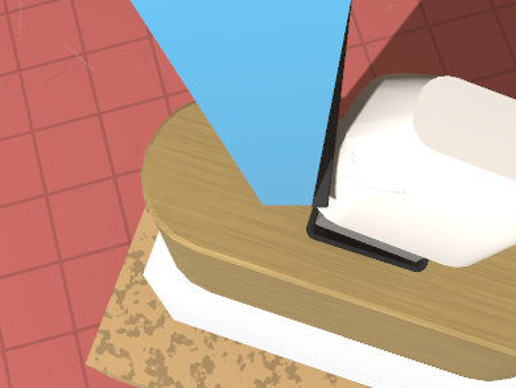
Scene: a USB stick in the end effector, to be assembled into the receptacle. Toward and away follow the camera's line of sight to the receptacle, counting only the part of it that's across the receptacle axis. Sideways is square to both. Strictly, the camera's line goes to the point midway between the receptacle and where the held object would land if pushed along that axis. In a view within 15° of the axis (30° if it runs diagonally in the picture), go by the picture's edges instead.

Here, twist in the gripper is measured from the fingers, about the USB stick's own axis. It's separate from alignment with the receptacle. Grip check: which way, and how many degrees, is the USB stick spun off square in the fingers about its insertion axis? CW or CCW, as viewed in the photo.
CW 20°

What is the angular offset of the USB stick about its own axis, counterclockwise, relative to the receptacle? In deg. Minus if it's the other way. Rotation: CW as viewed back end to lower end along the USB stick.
-1

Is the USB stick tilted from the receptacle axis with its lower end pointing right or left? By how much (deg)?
left, 9°

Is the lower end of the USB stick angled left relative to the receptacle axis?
yes
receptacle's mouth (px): [371, 229]
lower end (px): [371, 225]
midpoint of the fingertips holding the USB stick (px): [430, 176]
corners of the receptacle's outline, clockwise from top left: [323, 190], [433, 225], [420, 268], [309, 233]
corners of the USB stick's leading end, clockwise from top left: [326, 187], [427, 225], [416, 263], [314, 224]
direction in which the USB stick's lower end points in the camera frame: [-0.10, 0.26, 0.96]
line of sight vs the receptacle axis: 16°
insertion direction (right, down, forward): [0.05, 0.29, 0.96]
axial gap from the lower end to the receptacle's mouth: 1.1 mm
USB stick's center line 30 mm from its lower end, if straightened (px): [414, 128]
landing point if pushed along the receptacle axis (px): [370, 227]
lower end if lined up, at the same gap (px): [372, 226]
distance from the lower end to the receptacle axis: 0.2 mm
